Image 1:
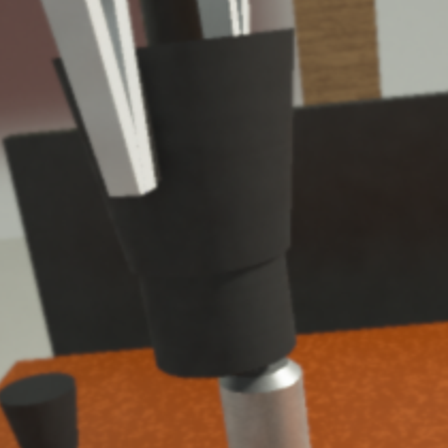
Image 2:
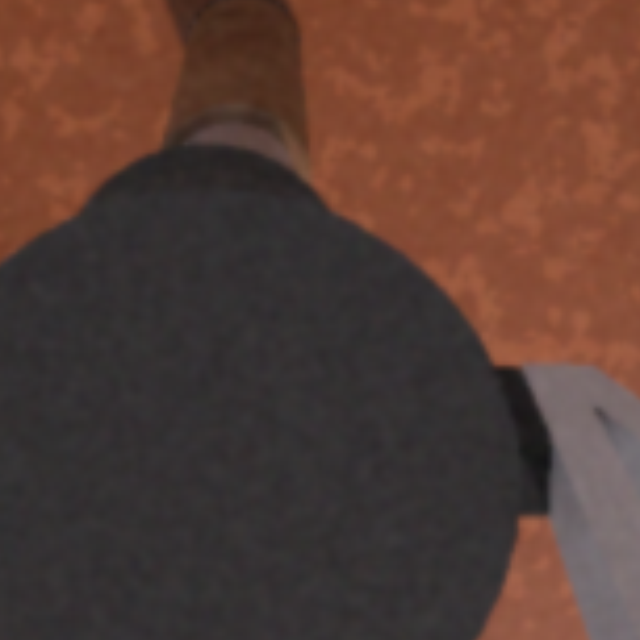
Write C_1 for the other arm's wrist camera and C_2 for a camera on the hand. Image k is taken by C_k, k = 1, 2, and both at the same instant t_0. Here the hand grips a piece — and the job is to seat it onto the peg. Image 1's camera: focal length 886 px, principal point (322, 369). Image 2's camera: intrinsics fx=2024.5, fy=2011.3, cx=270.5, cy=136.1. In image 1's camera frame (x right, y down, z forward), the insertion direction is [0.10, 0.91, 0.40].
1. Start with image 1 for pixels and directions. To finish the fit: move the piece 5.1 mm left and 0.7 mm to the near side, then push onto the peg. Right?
No. That move goes the wrong way. Swing the piece's rear end 2 degrees to the near side, pivoting on its leading end. Move the piece 5.1 mm right and 0.7 mm to the near side. Then guide it straight on.
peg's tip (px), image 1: (258, 364)
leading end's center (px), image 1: (226, 352)
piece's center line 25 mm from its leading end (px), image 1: (202, 208)
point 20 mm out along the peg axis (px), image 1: (243, 253)
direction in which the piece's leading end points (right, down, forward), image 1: [0.12, 0.93, 0.36]
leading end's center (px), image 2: (205, 286)
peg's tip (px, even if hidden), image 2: (220, 334)
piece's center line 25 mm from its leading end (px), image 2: (206, 372)
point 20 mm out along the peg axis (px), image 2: (214, 413)
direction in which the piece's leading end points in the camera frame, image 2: [-0.03, -0.17, 0.98]
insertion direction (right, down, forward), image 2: [0.00, -0.20, 0.98]
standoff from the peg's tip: 2.8 mm
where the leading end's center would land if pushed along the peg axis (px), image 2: (206, 277)
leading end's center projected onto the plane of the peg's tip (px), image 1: (229, 367)
